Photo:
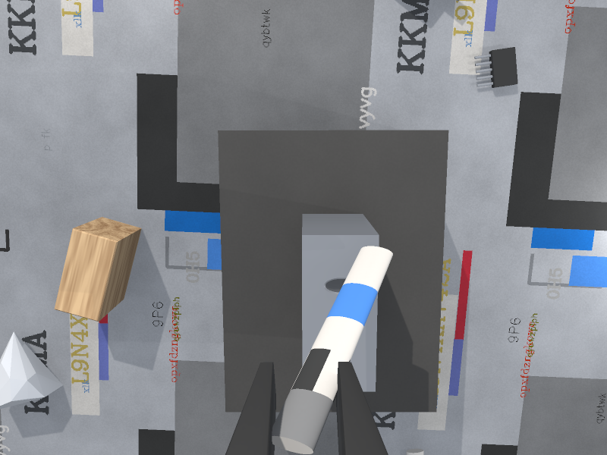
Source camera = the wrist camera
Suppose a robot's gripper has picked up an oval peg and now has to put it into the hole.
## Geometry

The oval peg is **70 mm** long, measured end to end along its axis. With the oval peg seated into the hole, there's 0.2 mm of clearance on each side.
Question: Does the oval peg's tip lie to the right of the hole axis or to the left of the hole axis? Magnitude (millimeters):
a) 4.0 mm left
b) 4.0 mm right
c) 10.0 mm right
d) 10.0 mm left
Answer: c

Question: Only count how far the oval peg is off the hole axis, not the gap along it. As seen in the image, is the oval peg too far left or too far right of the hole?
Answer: Too far right

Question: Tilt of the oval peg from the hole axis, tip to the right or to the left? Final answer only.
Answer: right

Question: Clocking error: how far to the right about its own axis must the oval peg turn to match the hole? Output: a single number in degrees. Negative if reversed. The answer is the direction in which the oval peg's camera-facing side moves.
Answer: 0

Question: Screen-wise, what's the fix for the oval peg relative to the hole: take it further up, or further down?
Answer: Take it further down on the screen.

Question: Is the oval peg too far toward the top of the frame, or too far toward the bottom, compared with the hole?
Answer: Too far toward the top

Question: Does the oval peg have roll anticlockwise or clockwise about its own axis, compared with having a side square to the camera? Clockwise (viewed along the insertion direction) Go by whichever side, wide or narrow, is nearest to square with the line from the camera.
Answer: anticlockwise

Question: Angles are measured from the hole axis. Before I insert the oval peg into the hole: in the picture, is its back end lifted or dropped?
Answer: Dropped

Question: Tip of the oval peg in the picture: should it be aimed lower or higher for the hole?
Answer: lower

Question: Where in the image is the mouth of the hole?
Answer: (341, 286)

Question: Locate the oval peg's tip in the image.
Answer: (376, 252)

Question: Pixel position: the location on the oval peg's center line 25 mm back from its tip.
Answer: (353, 303)

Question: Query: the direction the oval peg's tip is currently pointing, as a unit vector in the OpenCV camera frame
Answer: [0.35, -0.51, 0.78]

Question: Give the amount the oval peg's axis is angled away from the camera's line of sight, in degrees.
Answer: 37

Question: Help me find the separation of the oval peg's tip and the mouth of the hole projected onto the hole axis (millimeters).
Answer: 5.8

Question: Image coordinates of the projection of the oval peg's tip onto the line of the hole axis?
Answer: (343, 291)

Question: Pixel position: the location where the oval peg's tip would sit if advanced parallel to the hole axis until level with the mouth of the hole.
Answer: (374, 248)
